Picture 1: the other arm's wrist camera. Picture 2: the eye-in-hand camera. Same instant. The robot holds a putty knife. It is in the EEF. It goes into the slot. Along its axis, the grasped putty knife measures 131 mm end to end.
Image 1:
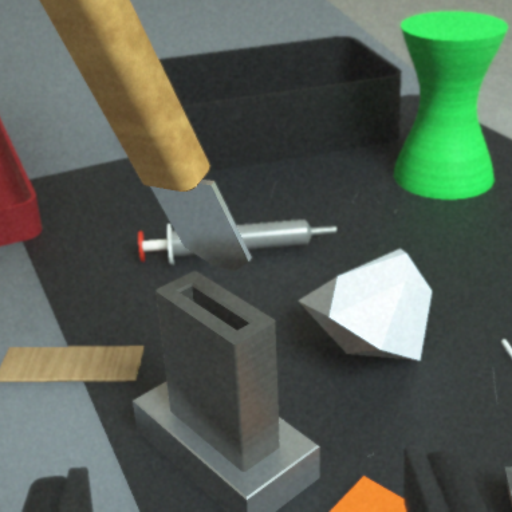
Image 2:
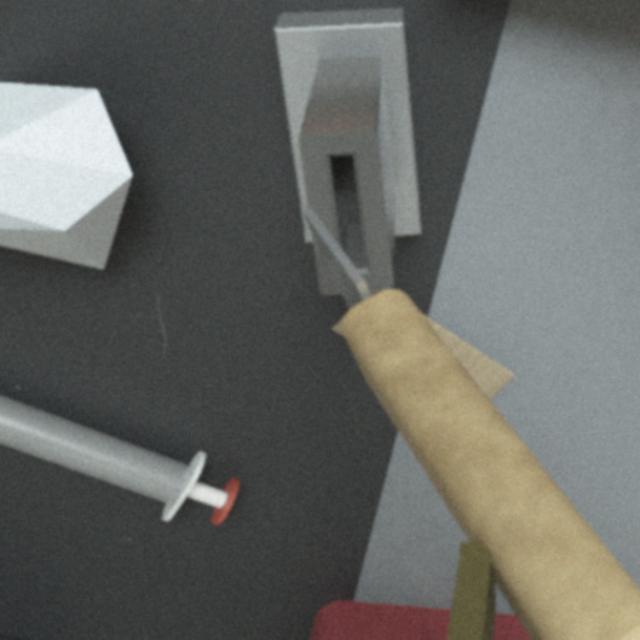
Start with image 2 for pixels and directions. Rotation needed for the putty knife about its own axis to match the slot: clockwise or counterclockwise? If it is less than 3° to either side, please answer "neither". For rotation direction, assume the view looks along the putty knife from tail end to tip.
Clockwise

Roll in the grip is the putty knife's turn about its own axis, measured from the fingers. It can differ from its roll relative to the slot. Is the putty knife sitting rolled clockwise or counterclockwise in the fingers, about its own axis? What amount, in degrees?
14° counterclockwise

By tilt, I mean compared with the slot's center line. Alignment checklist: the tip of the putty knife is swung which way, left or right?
left
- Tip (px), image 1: (225, 268)
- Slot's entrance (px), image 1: (213, 305)
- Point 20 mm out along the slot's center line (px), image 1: (209, 253)
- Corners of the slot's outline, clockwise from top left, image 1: (179, 290), (191, 284), (249, 321), (237, 328)
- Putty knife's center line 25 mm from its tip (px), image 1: (197, 215)
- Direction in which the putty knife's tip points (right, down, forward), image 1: [0.33, 0.71, 0.62]
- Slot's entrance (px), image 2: (348, 215)
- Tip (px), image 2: (318, 242)
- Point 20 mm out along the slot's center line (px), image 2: (343, 257)
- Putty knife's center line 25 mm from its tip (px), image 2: (355, 294)
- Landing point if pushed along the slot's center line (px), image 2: (322, 217)
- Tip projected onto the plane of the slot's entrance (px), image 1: (227, 297)
